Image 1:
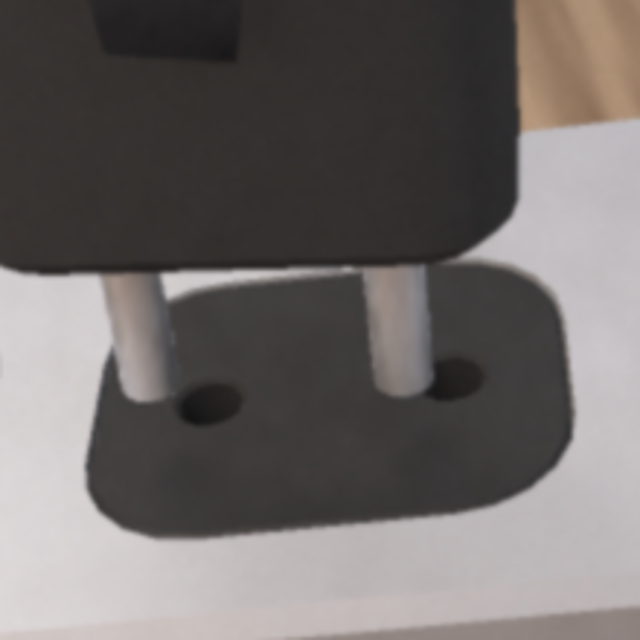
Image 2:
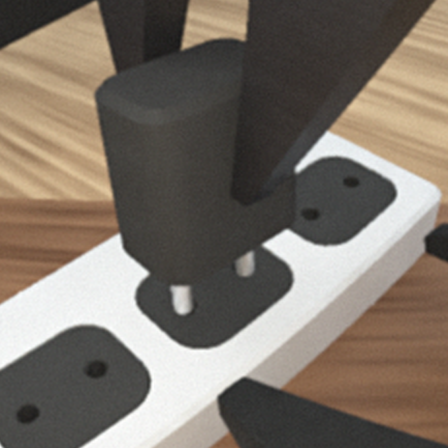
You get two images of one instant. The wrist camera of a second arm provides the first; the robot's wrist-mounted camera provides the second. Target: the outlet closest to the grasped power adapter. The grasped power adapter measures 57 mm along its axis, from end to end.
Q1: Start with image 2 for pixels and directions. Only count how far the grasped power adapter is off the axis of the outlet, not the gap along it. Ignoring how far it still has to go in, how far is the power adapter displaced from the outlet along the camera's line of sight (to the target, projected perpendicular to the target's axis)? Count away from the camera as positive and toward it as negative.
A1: -5.0 mm
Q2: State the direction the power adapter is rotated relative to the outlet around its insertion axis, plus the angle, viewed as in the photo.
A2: clockwise, 3°
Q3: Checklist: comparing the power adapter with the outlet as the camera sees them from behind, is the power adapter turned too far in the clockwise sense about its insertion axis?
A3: Yes
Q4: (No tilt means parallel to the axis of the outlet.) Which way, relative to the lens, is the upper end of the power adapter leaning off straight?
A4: Away from the lens
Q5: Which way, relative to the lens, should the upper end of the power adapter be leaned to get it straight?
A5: Toward the lens
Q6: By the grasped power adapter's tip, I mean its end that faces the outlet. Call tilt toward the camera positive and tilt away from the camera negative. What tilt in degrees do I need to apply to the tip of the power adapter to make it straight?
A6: -7°
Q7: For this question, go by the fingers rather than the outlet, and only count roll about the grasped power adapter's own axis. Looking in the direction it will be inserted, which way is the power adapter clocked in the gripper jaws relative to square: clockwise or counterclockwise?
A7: Clockwise
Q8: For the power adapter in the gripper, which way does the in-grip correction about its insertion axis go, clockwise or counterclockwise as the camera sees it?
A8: counterclockwise
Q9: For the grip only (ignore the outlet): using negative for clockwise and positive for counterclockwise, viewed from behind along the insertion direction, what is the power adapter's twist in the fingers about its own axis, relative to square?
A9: -4°
